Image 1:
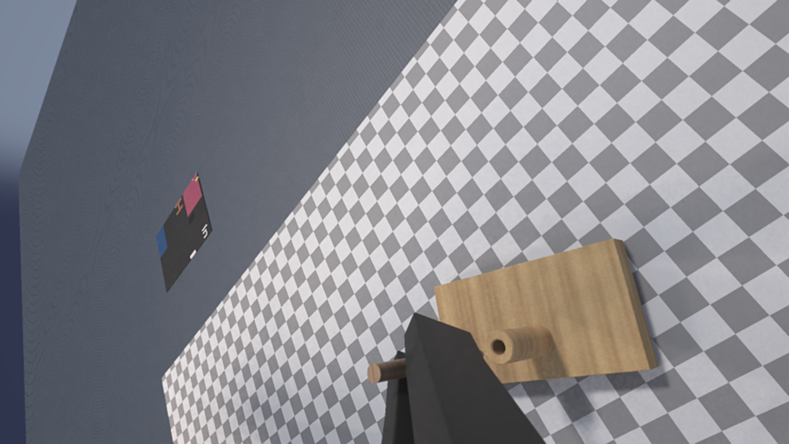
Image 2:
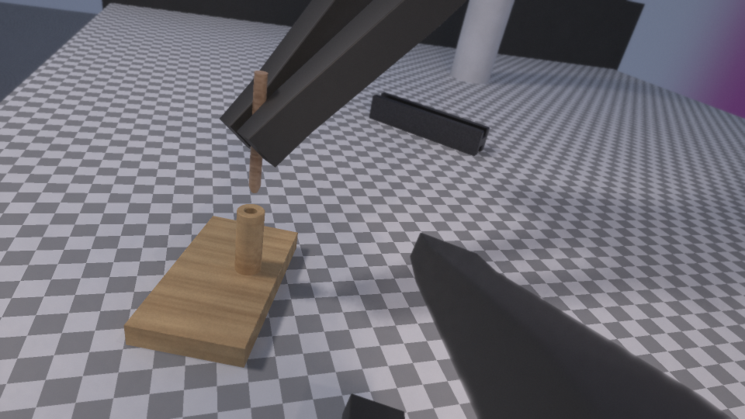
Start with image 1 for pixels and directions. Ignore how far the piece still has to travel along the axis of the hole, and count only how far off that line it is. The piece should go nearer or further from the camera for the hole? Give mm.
Nearer, 1 mm.
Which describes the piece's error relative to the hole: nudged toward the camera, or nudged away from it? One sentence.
It's nudged away from the camera.
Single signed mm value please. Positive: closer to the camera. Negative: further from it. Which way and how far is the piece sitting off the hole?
-1
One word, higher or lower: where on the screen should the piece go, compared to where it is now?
higher
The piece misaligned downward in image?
Yes
